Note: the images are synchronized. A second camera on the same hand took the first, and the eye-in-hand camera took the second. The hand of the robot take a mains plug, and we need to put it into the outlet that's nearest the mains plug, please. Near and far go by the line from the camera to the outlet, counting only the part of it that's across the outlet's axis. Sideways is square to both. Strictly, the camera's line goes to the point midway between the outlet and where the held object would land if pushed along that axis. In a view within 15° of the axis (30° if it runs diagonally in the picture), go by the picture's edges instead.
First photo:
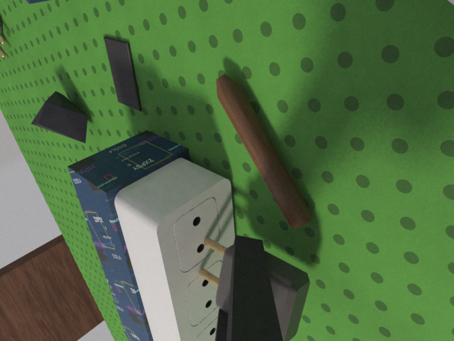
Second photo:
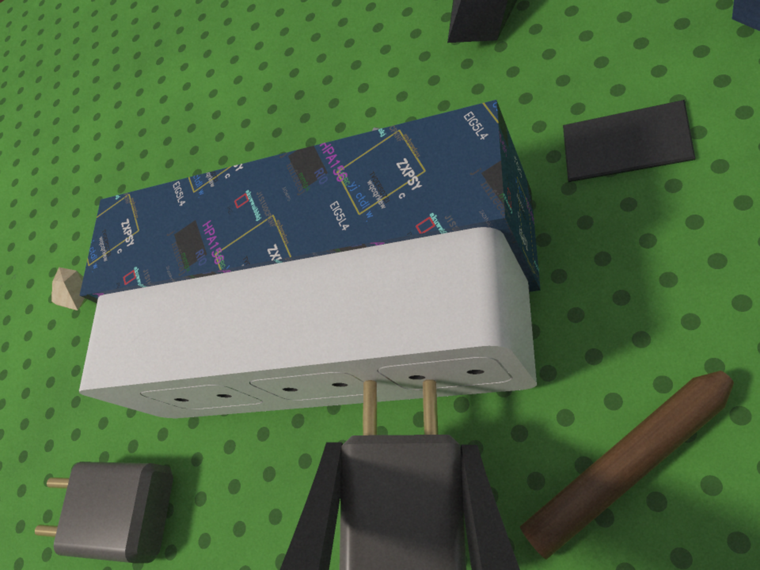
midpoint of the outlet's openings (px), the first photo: (198, 235)
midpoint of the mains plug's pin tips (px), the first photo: (203, 256)
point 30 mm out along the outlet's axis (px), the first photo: (241, 262)
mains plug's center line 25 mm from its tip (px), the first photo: (238, 277)
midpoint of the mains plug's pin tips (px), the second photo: (399, 380)
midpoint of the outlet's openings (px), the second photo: (445, 374)
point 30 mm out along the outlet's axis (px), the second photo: (448, 474)
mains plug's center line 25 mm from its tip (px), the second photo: (401, 461)
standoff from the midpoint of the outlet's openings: 0.4 mm
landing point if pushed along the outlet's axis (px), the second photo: (399, 379)
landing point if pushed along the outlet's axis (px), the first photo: (202, 255)

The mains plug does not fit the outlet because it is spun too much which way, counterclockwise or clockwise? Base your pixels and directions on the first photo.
clockwise

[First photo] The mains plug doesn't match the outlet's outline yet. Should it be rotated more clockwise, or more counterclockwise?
It should be rotated more counterclockwise.

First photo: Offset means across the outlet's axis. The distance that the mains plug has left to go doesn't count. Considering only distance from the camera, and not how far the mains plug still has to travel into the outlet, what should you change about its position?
Move it closer to the camera

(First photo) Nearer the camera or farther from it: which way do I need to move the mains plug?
Nearer the camera.

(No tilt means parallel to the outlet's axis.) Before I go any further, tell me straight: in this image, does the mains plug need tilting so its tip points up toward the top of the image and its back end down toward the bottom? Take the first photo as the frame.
Yes

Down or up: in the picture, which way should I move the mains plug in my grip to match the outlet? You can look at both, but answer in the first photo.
up

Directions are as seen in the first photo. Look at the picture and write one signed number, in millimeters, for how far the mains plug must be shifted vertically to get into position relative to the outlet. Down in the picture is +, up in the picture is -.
-8.0 mm

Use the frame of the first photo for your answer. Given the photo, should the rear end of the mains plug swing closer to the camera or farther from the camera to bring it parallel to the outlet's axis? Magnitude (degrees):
1° closer
